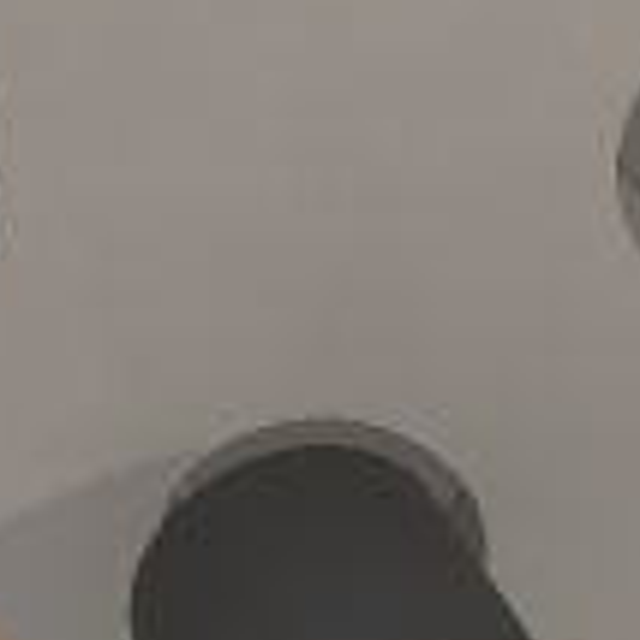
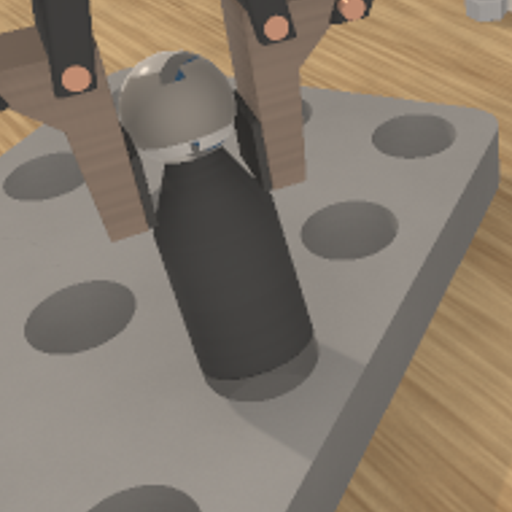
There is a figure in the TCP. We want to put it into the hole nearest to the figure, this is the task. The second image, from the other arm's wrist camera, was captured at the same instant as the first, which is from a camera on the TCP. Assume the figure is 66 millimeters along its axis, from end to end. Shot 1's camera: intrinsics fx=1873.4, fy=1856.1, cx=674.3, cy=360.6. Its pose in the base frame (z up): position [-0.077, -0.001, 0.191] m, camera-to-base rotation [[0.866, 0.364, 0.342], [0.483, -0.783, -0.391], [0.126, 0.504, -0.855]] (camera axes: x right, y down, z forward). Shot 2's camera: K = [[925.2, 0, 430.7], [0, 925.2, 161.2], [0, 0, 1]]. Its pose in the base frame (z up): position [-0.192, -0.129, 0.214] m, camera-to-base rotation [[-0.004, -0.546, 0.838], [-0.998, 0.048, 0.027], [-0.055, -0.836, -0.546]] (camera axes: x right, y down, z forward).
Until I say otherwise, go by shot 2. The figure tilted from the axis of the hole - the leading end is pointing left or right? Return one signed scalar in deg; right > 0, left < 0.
+5.5
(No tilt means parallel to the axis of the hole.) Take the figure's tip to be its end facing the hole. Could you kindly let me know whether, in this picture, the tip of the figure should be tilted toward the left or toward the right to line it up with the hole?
The tip should be tilted toward the left.
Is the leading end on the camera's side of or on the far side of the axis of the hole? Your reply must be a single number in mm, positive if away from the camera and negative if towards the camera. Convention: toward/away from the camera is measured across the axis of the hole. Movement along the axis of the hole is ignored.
-2.1
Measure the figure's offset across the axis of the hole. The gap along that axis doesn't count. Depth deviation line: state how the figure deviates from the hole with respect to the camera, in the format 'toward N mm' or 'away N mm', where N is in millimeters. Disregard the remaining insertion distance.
toward 2.1 mm
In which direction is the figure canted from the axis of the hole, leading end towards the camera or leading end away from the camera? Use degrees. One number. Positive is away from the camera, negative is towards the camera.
-17.9
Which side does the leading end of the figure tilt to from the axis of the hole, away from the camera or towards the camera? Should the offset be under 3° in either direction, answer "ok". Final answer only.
Towards
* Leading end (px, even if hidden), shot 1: (295, 585)
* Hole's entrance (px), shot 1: (324, 554)
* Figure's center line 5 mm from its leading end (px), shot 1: (313, 620)
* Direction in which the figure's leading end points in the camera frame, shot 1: [-0.44, -0.43, 0.79]
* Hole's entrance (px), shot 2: (261, 357)
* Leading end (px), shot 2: (257, 348)
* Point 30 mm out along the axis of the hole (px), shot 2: (238, 250)
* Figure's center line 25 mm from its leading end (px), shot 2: (223, 244)
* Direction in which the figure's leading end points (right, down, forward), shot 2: [0.23, 0.93, 0.29]
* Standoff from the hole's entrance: 4.8 mm
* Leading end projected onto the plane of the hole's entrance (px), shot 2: (261, 364)
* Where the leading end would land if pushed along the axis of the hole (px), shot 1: (297, 548)
